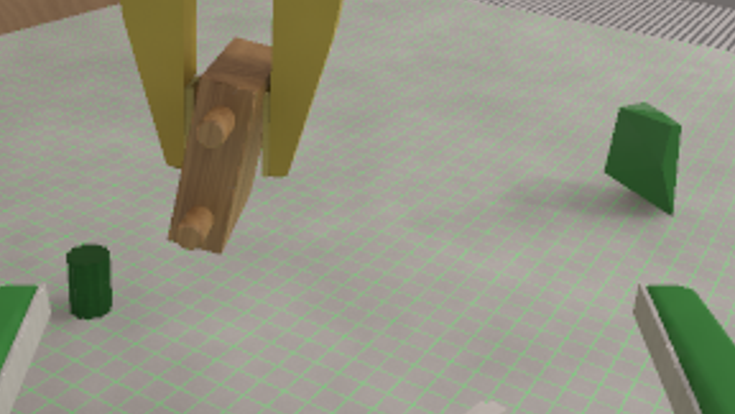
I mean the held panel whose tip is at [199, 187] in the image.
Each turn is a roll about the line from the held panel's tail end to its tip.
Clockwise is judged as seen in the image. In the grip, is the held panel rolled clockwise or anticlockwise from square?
Clockwise
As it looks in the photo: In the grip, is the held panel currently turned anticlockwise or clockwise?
Clockwise
